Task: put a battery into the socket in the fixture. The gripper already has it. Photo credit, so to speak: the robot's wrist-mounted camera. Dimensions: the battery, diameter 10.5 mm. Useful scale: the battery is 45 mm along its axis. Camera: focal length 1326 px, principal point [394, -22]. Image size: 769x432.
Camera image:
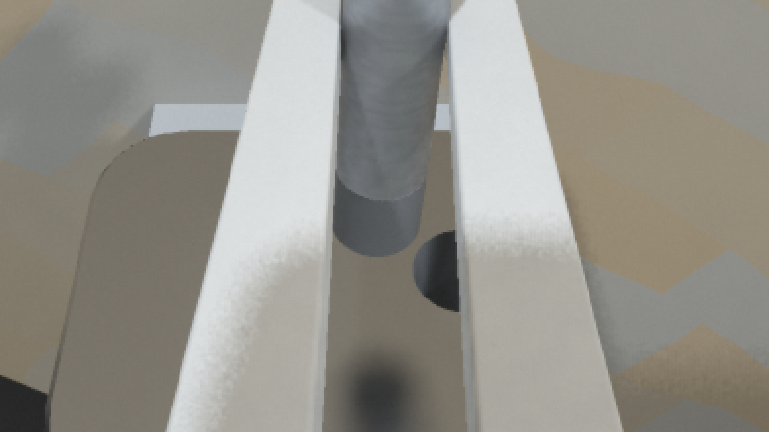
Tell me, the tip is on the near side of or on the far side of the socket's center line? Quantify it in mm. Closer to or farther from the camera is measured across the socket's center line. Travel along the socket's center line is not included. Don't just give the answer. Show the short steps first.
Tip at [375, 221], socket at [462, 270]
Gap along the axis ≈ 18.0 mm
Pushed straight in, it lands at [376, 309]
Its miss has a component of 42.1 px to the near side
Scale that way ≈ 6.55 px/mm
Offset = 42.1 / 6.55 = 6.4 mm
So: 6.4 mm to the near side
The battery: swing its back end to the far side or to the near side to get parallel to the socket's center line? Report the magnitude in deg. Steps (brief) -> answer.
If it were straight, the battery would be seen about 38° from end-on
It's seen about 34° from end-on
Its back end leans 38 - 34 = 4° to the near side, so its tip points to the far side
So: 4° to the far side
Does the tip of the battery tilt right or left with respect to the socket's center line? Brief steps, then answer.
Tip at [375, 221]
30 mm back along its center line: [392, 52]
If it were straight, that would be at [372, 38]
The difference has a component of 20.2 px right
At about 9.78 px/mm, that's 20.2 / 9.78 = 2.1 mm
Its back end leans asin(2.1 / 30) = 4° that way, so its tip points left
So: Left
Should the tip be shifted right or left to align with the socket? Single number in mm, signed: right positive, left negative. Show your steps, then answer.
Tip at [375, 221], socket at [462, 270]
Gap along the axis ≈ 18.0 mm
Pushed straight in, it lands at [376, 309]
Its miss has a component of 84.7 px left
Scale that way ≈ 7.78 px/mm
Offset = 84.7 / 7.78 = 10.9 mm
So: 10.9
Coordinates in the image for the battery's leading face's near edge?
[373, 257]
